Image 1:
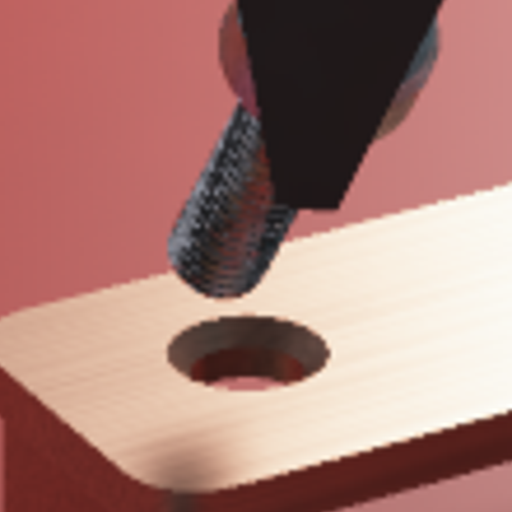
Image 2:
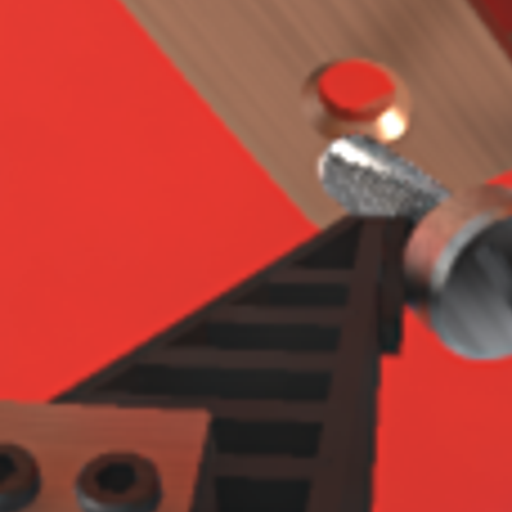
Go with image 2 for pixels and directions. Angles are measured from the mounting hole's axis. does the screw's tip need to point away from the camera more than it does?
no
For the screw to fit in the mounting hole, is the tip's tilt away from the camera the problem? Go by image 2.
Yes
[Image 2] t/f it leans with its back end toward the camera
true
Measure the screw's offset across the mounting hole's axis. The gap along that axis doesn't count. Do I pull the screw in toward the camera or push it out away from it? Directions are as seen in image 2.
Pull it in toward the camera, 2.4 mm.
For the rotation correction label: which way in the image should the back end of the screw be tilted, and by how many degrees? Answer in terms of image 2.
Left, 26.4°
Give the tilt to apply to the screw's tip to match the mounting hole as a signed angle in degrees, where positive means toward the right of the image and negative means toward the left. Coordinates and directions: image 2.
+26.4°
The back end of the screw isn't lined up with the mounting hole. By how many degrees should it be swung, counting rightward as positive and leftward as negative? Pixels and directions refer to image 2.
-26.4°
